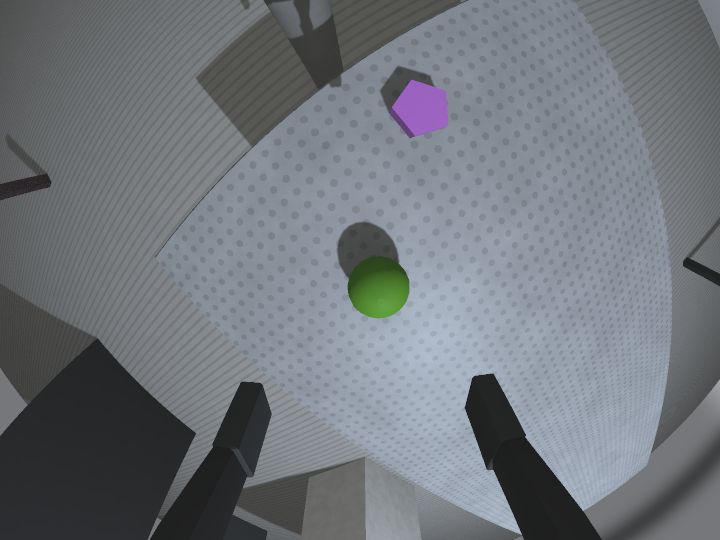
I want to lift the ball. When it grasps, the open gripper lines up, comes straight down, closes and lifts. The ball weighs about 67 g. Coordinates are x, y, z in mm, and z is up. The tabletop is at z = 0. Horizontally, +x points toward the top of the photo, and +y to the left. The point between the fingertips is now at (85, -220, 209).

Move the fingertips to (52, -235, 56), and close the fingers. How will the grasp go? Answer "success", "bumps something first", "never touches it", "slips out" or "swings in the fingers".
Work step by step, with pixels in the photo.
Open fingertips: (336, 301) and (423, 297)
Their height above the table: 56 mm
Way in: clear.
The fingers overlap it by 3 mm from their tips.
They meet a corner or a slope.
That's too steep for friction to hold.
Answer: slips out
